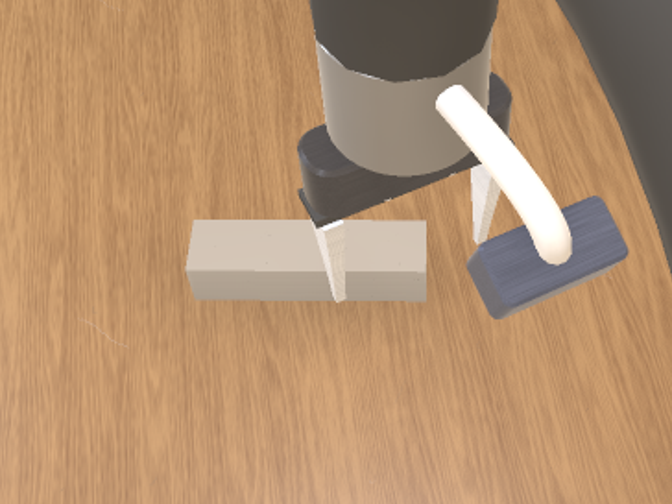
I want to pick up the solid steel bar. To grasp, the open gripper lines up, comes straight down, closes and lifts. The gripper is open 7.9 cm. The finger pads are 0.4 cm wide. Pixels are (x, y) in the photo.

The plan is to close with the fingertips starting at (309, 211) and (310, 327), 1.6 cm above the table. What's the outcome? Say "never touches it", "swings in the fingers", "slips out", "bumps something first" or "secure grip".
secure grip
